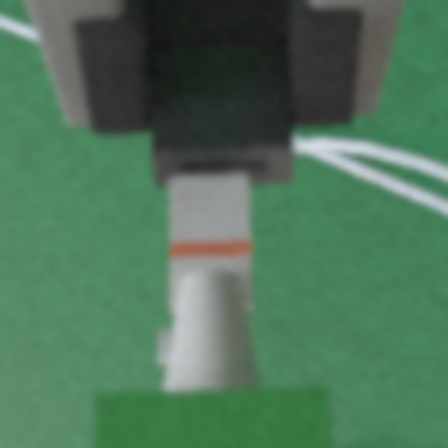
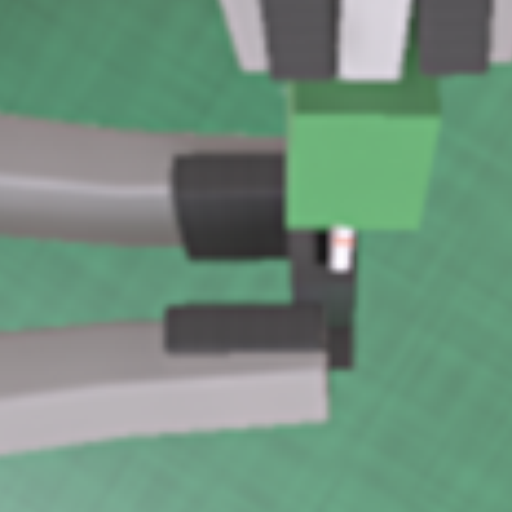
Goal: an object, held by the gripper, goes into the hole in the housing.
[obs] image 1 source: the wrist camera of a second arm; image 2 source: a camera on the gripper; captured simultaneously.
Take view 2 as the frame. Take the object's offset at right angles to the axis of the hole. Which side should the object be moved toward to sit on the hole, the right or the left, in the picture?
left

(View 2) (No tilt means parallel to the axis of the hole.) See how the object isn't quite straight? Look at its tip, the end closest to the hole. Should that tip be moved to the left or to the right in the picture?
Right

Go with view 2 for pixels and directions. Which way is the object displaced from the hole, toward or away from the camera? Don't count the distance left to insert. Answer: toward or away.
toward
